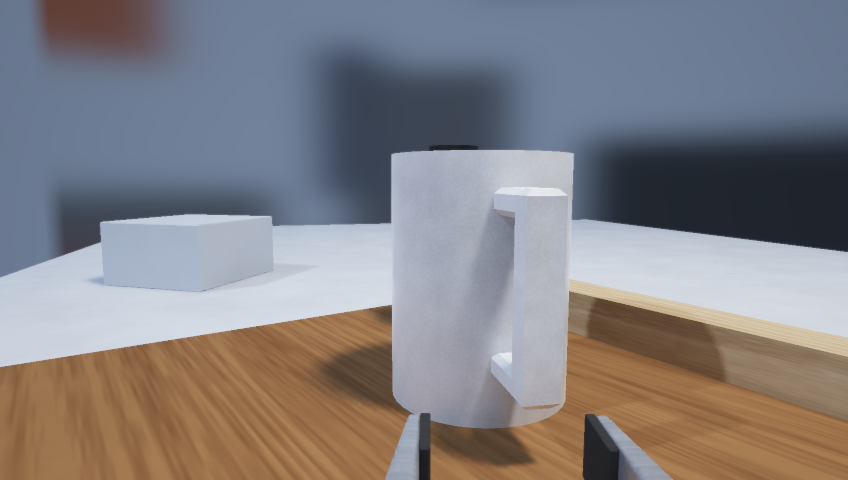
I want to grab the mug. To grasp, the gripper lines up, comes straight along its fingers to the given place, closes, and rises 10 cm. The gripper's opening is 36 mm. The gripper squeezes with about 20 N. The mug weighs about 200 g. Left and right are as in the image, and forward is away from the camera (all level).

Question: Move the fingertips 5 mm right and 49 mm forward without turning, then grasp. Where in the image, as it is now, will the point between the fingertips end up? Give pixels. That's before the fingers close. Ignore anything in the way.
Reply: [498, 370]

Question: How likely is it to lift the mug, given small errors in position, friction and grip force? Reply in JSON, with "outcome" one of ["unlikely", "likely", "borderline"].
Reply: {"outcome": "likely"}

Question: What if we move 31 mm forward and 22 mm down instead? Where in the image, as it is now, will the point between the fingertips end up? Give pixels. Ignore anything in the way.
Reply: [488, 460]

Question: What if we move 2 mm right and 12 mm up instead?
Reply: [516, 395]

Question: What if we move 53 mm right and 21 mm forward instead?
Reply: [687, 407]
